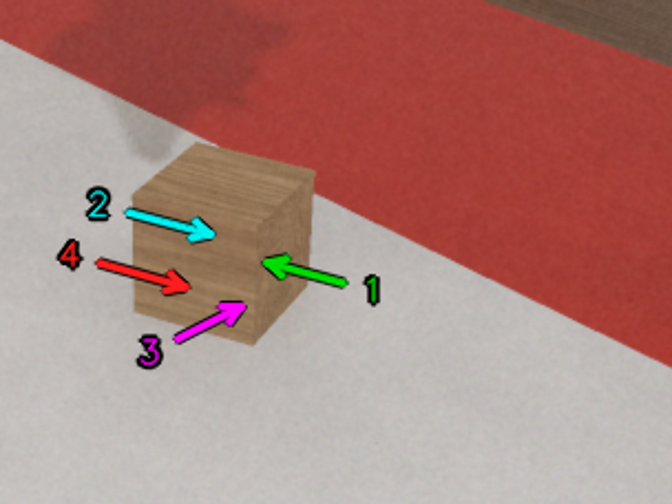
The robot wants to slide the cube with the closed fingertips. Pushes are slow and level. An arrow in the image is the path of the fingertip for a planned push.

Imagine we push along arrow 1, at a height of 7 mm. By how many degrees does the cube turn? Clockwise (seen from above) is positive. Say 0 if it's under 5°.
-37
